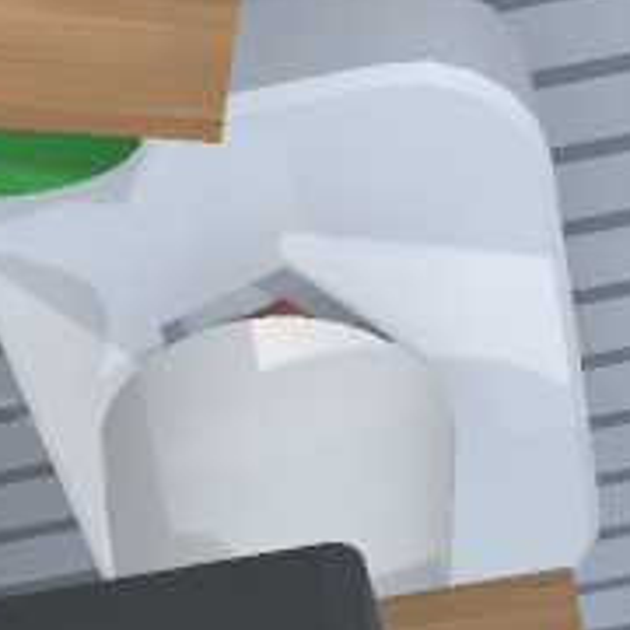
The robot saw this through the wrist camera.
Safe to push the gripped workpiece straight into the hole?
Yes. It's lined up and straight, so push it straight in.
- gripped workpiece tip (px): [274, 375]
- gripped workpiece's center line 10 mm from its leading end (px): [278, 456]
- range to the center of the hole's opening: 15.8 cm
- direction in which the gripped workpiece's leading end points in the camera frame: [0.00, -0.74, 0.67]
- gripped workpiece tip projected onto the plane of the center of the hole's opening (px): [274, 362]
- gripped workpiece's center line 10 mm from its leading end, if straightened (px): [278, 456]
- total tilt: 0°
